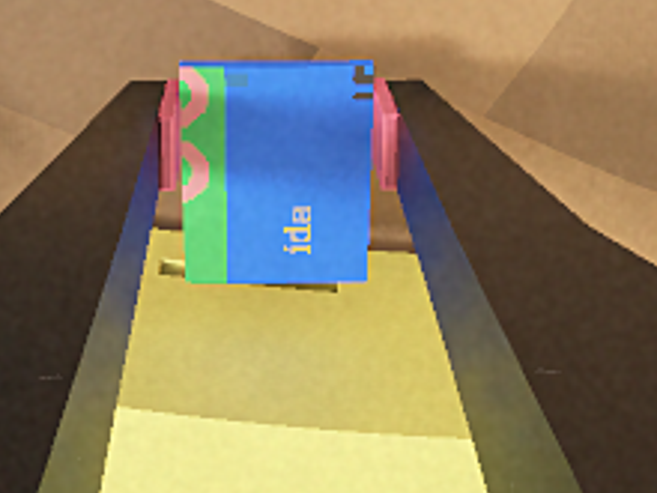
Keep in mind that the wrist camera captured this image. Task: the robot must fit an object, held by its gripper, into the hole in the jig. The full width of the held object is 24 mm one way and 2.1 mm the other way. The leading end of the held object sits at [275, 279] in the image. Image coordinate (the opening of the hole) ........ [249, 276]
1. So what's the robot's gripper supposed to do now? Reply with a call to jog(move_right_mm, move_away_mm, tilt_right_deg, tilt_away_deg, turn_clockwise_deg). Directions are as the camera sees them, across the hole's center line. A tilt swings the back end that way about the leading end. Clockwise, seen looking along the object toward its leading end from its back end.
jog(-3.7, 8.0, 4, -4, 5)
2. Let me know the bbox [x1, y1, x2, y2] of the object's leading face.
[185, 273, 366, 283]
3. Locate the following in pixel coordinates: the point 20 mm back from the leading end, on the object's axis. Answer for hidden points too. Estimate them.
[276, 149]
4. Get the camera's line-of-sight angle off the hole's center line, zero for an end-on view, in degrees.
53 degrees
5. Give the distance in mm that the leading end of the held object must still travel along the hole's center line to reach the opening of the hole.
5.9 mm
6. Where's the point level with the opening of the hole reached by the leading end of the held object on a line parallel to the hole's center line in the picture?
[272, 313]
